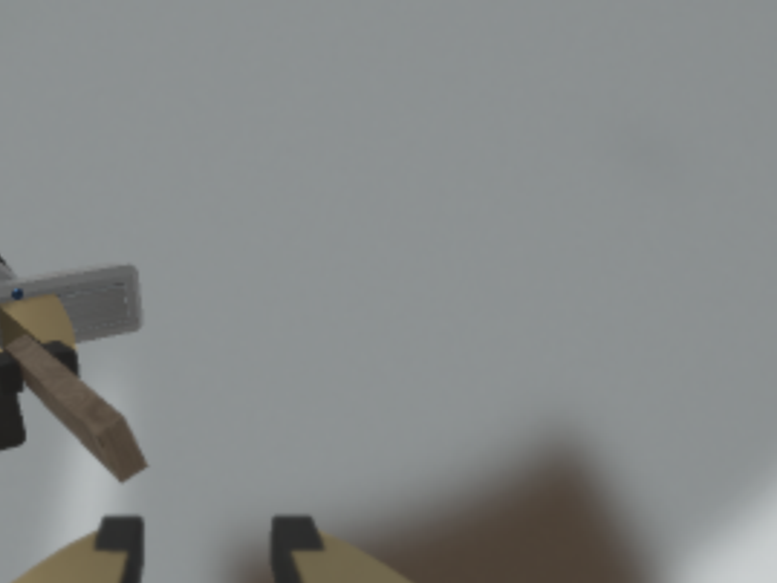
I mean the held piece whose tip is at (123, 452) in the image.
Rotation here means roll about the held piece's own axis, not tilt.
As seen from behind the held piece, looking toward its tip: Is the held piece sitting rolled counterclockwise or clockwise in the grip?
Clockwise
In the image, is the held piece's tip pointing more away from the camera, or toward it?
Toward
